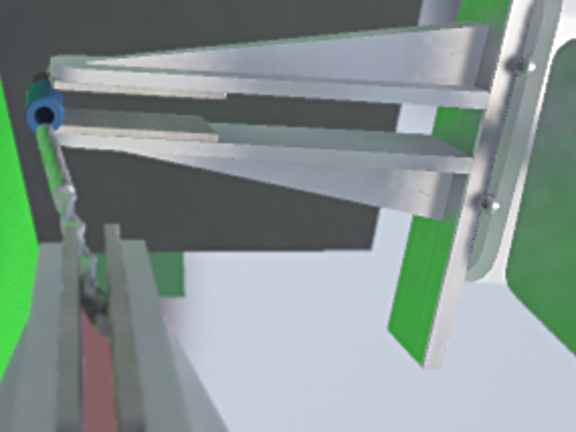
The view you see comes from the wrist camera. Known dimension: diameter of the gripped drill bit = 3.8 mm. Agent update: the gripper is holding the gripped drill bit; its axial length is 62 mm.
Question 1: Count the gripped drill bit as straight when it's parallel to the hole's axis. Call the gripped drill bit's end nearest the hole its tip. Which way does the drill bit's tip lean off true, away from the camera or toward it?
Toward
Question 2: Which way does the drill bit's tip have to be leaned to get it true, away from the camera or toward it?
Away
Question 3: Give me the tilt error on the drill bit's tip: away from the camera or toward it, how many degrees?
Toward the camera, 5°
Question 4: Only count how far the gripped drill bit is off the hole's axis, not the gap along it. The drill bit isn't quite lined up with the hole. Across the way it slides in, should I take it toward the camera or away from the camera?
toward
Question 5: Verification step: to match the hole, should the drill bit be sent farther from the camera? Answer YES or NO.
NO
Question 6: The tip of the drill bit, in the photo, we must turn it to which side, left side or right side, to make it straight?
right
